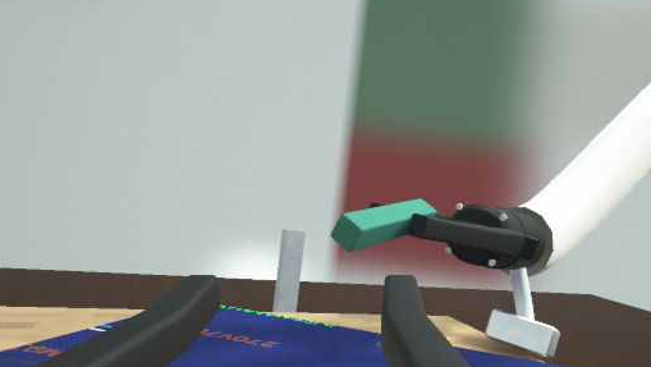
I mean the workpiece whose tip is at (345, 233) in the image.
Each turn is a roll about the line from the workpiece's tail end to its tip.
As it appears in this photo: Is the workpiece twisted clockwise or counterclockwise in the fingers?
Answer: Clockwise
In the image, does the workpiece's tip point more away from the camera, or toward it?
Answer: Toward
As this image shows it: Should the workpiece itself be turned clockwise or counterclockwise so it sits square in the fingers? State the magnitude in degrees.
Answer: Counterclockwise, 23.6 degrees
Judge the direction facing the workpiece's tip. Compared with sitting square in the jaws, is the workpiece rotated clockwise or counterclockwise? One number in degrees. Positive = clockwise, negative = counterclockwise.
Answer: +23.6
